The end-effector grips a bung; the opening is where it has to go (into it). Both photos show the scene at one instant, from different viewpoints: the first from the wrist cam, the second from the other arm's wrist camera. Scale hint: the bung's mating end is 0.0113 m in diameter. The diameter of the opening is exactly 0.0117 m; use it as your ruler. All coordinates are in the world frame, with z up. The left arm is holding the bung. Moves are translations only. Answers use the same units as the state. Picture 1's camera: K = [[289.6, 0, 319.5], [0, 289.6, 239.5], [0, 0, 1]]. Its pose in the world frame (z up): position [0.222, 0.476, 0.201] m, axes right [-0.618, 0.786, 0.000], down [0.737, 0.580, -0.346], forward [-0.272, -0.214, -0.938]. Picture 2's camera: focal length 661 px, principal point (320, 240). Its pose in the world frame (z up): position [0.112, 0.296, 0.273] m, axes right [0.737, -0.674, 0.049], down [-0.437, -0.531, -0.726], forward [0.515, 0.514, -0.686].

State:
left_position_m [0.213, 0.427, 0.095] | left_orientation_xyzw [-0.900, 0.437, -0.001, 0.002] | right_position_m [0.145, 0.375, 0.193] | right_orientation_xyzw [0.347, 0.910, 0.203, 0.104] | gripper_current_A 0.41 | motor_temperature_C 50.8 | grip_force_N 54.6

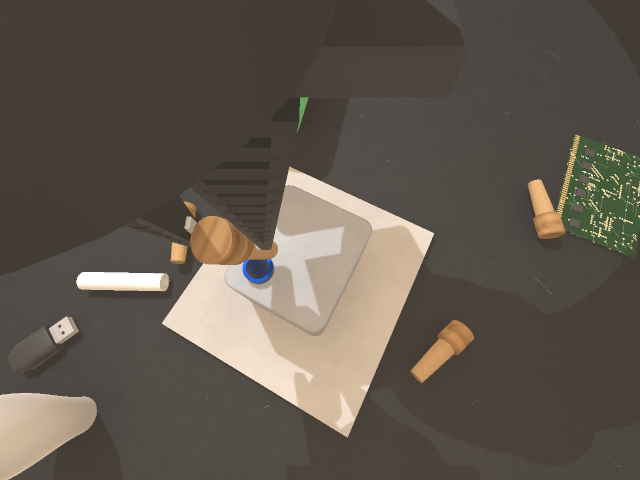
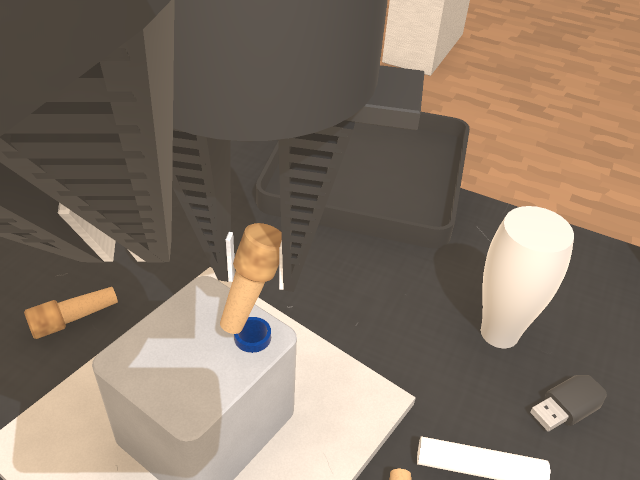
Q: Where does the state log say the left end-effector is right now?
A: [0.213, 0.427, 0.095]
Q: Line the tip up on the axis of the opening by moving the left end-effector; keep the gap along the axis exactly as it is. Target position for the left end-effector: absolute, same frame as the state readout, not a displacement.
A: [0.222, 0.426, 0.095]
